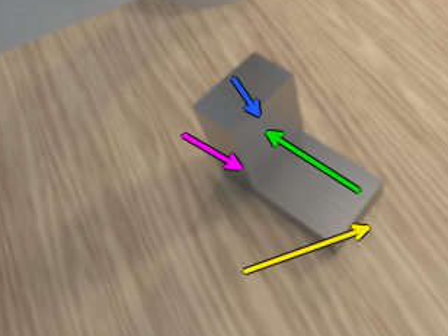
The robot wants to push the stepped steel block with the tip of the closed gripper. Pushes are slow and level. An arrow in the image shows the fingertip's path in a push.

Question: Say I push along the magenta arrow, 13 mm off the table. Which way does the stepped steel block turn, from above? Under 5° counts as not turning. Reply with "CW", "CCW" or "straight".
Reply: CCW
